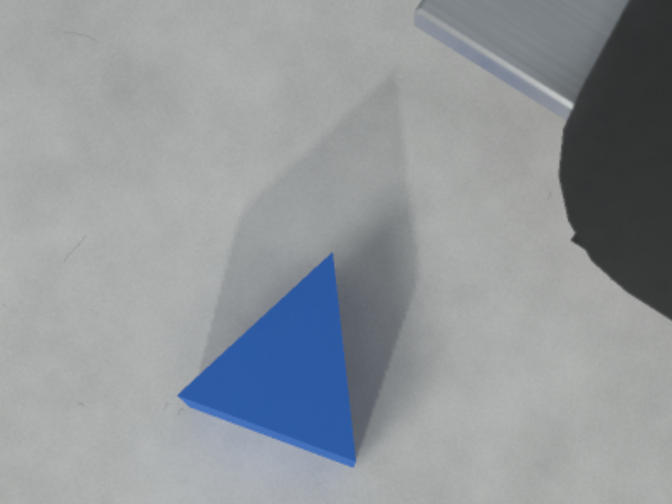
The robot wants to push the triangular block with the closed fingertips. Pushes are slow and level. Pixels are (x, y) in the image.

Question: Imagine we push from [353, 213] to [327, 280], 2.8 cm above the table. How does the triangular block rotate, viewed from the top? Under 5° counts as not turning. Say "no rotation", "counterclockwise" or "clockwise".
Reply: no rotation
